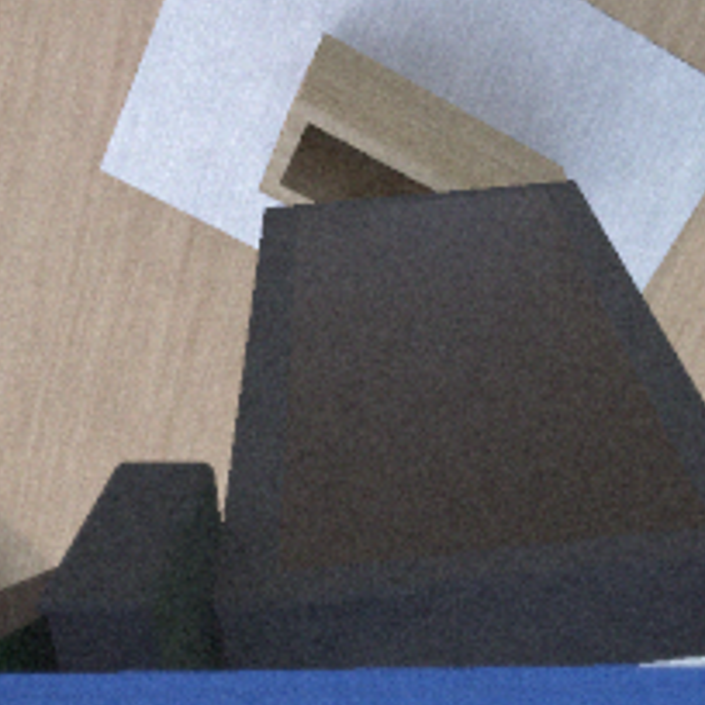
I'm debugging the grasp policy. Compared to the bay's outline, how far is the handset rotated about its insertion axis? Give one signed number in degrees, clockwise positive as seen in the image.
-32°
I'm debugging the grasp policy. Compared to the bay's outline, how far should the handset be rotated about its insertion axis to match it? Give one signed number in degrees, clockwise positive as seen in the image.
32°
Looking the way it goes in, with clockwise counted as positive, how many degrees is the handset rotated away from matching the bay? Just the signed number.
-32
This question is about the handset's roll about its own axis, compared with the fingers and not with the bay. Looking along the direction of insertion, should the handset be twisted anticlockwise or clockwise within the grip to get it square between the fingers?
clockwise
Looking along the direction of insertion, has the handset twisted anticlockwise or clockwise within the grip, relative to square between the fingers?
anticlockwise
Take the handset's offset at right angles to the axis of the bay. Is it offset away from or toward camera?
Toward
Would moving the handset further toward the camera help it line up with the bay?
No
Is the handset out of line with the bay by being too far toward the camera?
Yes
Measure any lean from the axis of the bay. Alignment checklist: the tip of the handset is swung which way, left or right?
left
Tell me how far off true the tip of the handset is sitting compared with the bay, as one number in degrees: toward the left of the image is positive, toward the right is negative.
4°
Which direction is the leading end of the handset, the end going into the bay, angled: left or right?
left
